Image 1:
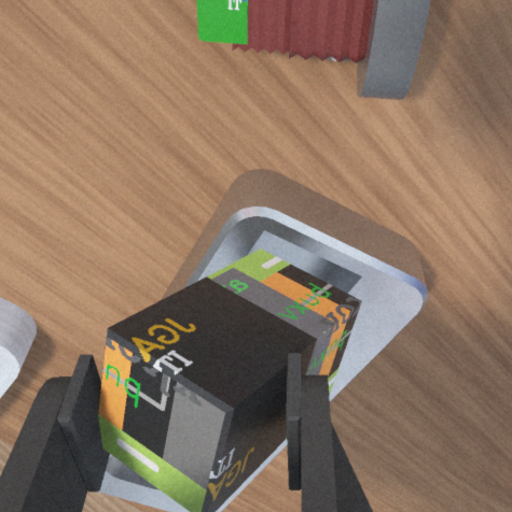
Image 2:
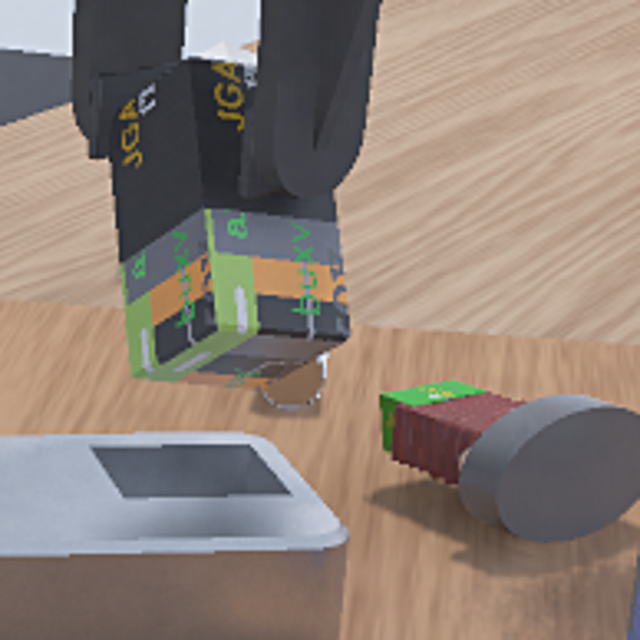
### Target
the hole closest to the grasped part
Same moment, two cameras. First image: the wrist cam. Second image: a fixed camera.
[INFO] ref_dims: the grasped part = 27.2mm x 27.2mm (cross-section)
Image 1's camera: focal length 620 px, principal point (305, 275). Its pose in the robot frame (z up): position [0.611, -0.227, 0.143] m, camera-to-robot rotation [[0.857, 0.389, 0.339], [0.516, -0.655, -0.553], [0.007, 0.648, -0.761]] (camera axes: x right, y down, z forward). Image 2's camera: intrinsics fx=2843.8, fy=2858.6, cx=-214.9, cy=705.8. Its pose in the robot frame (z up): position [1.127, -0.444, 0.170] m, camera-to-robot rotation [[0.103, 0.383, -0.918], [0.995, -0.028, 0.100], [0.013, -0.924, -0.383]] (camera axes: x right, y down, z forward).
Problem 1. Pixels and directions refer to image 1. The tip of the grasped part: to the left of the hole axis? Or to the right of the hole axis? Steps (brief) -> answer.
Tip at (297, 321), hole at (286, 291)
Gap along the axis ≈ 19.0 mm
Pushed straight in, it lands at (297, 269)
Its miss has a component of 11.2 px to the right
Scale that way ≈ 3.8 px/mm
Offset = 11.2 / 3.8 = 2.9 mm
Final answer: right
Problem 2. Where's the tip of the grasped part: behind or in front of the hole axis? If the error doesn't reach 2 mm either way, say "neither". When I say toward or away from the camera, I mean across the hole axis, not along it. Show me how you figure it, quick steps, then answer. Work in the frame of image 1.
Image 1: tip at (297, 321), hole at (286, 291)
Image 2: tip at (240, 361), hole at (188, 470)
Let g be the gap along the axis, d the offset away from image 1's camera, and s the offset to the right in image 1
s ≈ 2.9 mm
In image 1 it looks 7.0 mm out along the axis: 0.67 g + 0.74 d - 0.01 s = 7.0
In image 2 it looks 19.1 mm out along the axis: 0.95 g - 0.21 d - 0.22 s = 19.1
Solving: g = 19.1 mm, d = -7.8 mm
Final answer: in front
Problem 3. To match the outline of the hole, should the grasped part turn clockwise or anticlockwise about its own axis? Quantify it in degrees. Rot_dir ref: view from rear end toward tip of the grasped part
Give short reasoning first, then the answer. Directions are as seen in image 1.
Across its tip, its midline runs from (254, 297) to (343, 346)
Matched to the hole, that would run from (260, 283) to (335, 359)
So it's rolled about 20° anticlockwise
Final answer: clockwise, 20 degrees
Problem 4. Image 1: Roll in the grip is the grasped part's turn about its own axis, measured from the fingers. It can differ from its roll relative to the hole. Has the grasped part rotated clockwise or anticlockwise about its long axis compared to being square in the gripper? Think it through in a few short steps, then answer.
Across its tip, its midline runs from (254, 297) to (343, 346)
Square in the fingers, that would run from (252, 309) to (345, 332)
So it's rolled about 16° clockwise
Final answer: clockwise
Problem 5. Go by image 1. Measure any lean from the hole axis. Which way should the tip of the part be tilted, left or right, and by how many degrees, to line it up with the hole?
Left, 31 degrees
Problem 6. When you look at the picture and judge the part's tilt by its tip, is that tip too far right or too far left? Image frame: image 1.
The tip is too far right.
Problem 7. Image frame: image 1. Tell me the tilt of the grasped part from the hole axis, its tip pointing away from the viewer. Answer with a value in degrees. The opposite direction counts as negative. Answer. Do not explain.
+18
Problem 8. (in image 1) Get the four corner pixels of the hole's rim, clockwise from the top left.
(264, 230), (362, 276), (304, 342), (212, 305)
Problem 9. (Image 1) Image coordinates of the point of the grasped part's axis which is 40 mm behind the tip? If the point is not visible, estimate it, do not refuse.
(187, 403)
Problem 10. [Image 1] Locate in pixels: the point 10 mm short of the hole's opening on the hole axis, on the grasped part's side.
(285, 317)
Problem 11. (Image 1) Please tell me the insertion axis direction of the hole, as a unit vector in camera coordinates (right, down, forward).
[-0.01, -0.65, 0.76]
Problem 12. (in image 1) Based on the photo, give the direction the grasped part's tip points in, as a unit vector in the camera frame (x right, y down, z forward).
[0.50, -0.32, 0.81]
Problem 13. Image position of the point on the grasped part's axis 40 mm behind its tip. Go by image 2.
(216, 143)
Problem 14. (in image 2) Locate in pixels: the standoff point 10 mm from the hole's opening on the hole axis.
(192, 414)
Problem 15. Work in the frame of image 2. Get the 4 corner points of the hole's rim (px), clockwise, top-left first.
(88, 446), (249, 443), (293, 495), (123, 498)
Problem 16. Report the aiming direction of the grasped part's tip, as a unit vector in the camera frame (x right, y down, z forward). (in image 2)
[0.07, 0.98, -0.21]
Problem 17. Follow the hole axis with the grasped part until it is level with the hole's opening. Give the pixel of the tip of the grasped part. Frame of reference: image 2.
(232, 467)
